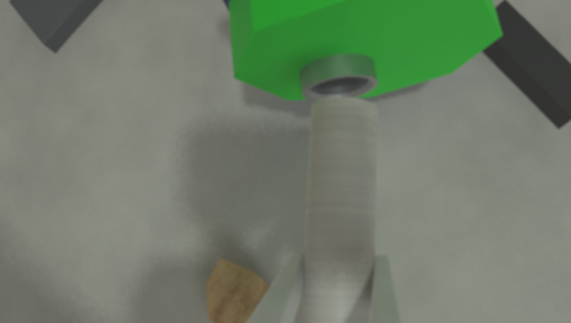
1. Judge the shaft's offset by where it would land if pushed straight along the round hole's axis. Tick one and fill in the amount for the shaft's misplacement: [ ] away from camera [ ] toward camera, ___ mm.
Toward camera, 18.9 mm
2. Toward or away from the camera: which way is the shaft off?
Toward the camera
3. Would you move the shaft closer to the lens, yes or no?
No
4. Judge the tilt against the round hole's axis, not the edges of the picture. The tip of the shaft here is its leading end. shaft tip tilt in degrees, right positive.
11
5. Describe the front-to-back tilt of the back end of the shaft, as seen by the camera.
Leaning toward the camera
